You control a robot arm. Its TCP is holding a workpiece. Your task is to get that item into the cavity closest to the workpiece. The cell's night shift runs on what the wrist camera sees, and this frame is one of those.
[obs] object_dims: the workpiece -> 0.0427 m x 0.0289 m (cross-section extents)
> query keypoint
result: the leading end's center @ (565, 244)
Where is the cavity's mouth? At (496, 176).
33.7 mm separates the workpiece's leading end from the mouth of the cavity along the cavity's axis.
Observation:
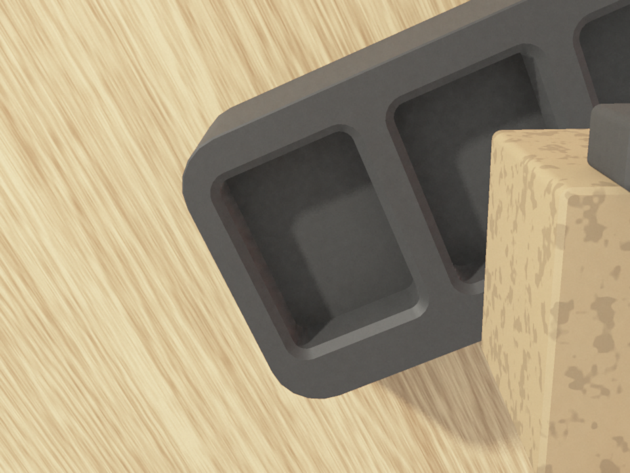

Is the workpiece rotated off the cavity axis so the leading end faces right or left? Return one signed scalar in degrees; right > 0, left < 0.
1
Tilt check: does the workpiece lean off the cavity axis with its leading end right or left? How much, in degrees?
Right, 1°
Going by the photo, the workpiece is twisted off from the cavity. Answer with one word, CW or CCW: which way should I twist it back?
CCW
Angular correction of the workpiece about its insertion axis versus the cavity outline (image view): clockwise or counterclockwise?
counterclockwise
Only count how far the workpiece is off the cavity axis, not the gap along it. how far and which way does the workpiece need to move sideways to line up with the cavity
5.2 mm left
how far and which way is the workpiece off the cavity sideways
5.2 mm right
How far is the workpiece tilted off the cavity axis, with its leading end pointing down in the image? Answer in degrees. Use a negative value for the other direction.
2
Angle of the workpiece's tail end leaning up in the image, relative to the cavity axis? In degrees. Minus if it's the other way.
2
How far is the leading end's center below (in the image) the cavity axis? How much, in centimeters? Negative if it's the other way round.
0.41
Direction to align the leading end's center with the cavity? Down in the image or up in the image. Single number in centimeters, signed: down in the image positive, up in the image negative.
-0.41
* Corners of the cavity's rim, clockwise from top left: (390, 110), (533, 48), (597, 238), (463, 291)
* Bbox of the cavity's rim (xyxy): [390, 48, 597, 291]
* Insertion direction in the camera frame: [0.00, -0.33, 0.94]
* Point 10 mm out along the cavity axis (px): (507, 188)
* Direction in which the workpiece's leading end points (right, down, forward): [0.02, -0.30, 0.95]
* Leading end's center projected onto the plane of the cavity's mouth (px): (518, 193)
